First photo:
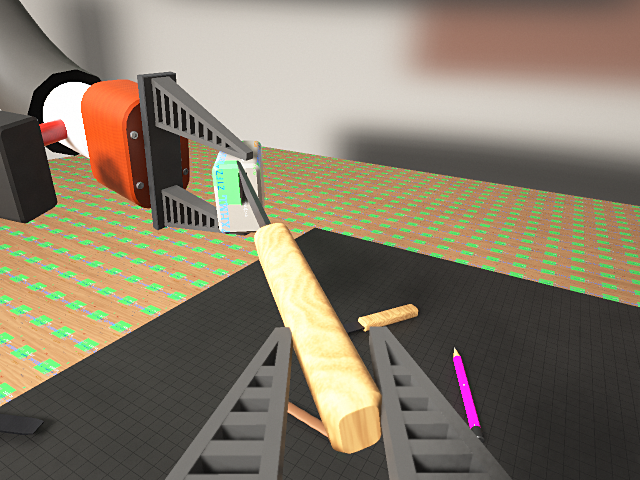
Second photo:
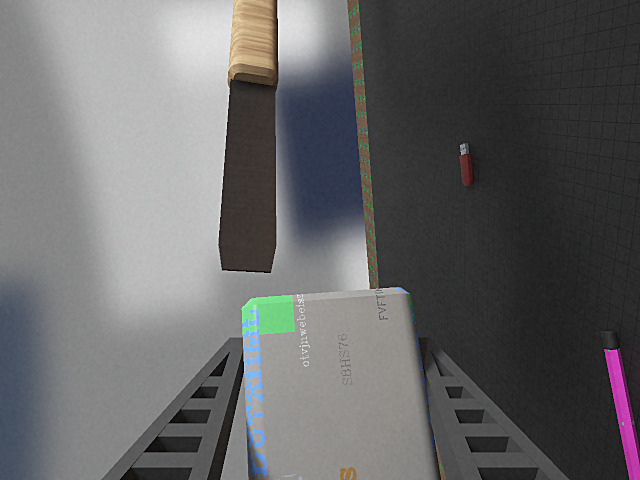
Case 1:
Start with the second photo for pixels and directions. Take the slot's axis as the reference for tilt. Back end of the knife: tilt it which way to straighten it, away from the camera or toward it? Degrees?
Toward the camera, 12°

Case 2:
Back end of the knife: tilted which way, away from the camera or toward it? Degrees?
Away from the camera, 12°

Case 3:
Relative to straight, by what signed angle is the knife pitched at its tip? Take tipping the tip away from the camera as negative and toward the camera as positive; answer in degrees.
+12°

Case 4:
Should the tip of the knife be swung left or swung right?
It should be swung right.

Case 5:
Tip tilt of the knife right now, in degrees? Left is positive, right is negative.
+3°

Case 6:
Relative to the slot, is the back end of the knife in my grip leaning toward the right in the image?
Yes

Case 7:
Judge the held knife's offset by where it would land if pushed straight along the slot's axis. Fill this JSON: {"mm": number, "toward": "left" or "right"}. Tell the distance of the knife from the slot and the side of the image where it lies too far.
{"mm": 12.7, "toward": "left"}
